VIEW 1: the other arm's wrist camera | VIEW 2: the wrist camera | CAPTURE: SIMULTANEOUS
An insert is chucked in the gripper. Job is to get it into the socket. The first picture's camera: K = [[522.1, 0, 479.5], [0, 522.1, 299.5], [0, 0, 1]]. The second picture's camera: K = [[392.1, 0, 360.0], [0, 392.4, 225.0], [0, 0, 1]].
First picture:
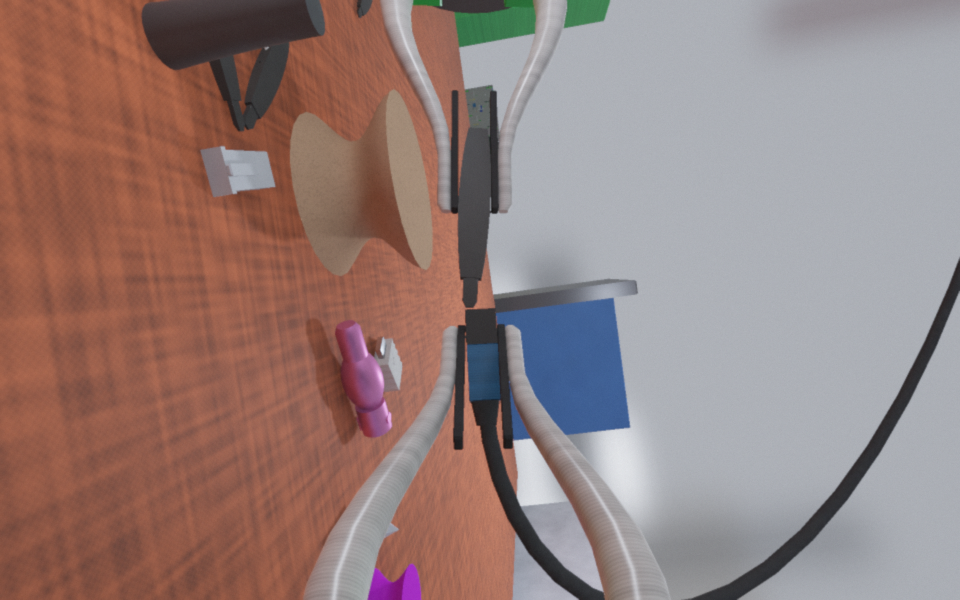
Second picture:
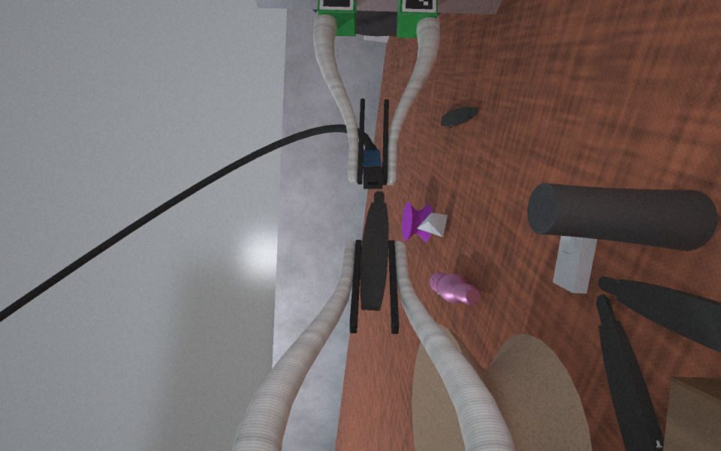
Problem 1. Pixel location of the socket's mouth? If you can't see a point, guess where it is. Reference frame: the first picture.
(479, 311)

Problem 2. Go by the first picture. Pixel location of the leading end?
(469, 307)

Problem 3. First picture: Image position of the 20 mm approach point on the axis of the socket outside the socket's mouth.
(475, 242)

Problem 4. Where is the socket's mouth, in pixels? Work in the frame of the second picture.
(373, 183)

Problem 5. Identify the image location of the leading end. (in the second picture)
(379, 191)

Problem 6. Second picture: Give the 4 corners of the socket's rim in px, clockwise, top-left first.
(367, 182), (378, 182), (378, 185), (367, 185)

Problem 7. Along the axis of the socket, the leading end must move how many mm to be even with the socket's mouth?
1.9 mm

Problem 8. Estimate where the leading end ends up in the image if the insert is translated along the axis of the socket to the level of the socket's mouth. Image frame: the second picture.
(379, 189)

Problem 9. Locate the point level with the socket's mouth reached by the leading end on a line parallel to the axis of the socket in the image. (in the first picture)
(469, 314)

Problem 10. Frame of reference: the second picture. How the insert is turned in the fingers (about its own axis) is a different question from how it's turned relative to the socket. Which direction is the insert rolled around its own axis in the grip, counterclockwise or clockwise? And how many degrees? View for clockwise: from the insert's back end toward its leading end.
Hard to tell from this view: probably between 9.0° clockwise and 19.0° counterclockwise. I'd look again from closer, or from another side.

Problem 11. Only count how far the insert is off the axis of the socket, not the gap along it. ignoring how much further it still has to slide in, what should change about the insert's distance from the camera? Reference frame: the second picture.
make it closer

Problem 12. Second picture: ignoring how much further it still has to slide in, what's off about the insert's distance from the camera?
it's too far

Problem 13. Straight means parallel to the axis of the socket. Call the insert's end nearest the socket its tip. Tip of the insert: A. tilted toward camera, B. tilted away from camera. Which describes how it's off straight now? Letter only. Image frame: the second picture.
A

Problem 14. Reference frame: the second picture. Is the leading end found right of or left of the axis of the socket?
Right

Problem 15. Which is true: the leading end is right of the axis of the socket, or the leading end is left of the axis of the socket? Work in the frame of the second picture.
Right

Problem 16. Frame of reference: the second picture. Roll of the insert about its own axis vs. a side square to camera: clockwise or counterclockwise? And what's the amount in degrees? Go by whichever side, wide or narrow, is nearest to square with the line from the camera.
Hard to tell from this view: probably between 4.0° clockwise and 24.0° counterclockwise. A closer look or another angle would help.

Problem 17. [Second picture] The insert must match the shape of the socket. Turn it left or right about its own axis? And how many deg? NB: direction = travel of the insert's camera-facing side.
Hard to tell from this view: somewhere between 5.0° left and 23.0° right. A closer look or another angle would help.
